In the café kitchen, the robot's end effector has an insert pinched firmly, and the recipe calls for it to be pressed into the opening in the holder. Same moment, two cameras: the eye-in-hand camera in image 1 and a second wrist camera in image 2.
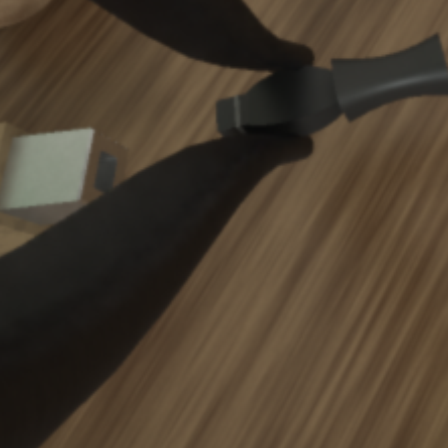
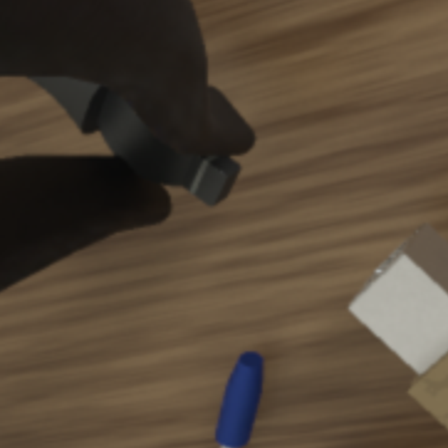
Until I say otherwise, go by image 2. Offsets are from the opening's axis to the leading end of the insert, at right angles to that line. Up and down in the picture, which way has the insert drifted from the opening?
Down

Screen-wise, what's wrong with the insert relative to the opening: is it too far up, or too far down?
It's too far down on the screen.

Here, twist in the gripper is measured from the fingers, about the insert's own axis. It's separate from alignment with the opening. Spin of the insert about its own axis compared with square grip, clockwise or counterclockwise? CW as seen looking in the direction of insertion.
Clockwise

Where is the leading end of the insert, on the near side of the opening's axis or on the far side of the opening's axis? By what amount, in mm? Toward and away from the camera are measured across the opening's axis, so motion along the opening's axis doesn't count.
Near side, 3.2 mm

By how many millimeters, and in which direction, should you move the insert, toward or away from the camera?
3.2 mm away from the camera

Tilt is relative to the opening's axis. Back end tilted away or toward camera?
away

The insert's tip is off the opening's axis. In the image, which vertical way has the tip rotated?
Up

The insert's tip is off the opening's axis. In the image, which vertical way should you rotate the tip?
Down
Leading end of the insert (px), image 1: (220,121)
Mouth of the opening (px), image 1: (106,172)
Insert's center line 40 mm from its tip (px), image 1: (432,67)
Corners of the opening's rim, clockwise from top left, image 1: (100,149), (117,158), (111,196), (93,188)
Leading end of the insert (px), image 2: (227,187)
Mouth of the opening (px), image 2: (386,263)
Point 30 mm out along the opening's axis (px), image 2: (246,133)
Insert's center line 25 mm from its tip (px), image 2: (98,92)
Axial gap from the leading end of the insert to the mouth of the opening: 25.8 mm
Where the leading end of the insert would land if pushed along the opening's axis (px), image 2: (352,302)
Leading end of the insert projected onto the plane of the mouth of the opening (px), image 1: (85,137)

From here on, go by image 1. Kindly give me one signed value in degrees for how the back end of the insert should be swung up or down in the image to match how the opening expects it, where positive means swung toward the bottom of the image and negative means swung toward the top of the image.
+8°

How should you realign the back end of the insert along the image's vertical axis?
Tilt it down
